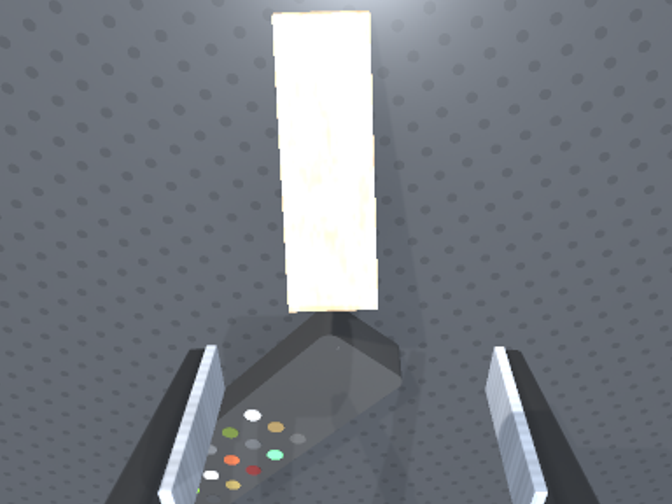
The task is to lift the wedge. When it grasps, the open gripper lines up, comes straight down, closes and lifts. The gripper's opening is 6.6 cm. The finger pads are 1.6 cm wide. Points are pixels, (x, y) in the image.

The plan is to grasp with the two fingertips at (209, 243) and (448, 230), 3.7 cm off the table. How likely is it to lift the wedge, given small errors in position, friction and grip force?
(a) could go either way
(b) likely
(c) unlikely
c
